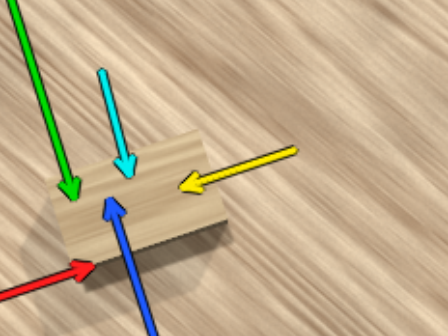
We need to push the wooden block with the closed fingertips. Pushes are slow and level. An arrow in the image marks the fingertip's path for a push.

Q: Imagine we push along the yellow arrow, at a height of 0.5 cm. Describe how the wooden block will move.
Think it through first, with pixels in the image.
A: The push goes from (294, 150) to (183, 187).
In the image, it goes mostly left.
The center of mass is at (138, 202).
The push's line passes through the center of mass.
Pushing left, through the center of mass, slides it with almost no turn.
Answer: It slides along with almost no turn.
